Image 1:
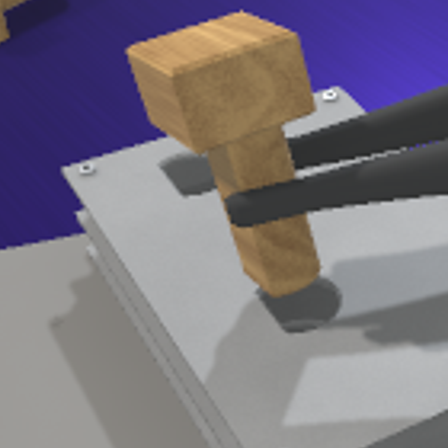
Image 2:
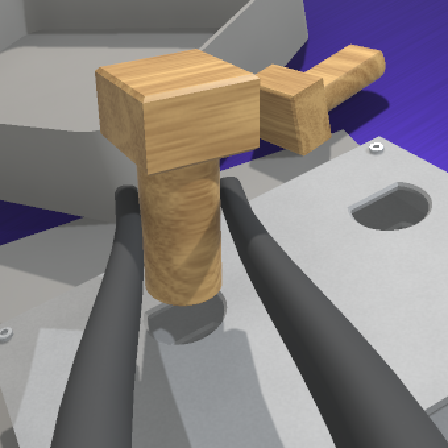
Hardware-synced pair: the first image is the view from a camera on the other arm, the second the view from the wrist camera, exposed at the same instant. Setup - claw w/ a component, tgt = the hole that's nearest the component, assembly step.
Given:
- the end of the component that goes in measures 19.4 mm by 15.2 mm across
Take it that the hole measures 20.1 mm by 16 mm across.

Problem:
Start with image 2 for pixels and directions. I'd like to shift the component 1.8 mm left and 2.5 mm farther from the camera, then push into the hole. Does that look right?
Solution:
No. That move goes the wrong way. Tilt the component's top 12° left and 6° closer to the camera, pivoting on its tip. Shift the component 1.8 mm left and 2.5 mm closer to the camera. Then push it straight in.
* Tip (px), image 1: [280, 278]
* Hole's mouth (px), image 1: [296, 302]
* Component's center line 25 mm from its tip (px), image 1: [251, 179]
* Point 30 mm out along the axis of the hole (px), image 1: [279, 196]
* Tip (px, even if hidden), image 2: [183, 285]
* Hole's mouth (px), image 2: [184, 311]
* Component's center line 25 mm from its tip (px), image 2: [179, 197]
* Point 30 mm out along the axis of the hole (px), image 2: [154, 219]
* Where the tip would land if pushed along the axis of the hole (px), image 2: [189, 303]
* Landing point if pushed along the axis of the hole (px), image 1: [284, 299]
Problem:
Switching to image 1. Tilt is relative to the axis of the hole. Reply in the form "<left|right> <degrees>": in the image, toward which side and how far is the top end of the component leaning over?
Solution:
left 7
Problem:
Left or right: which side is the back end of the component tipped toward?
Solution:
Left
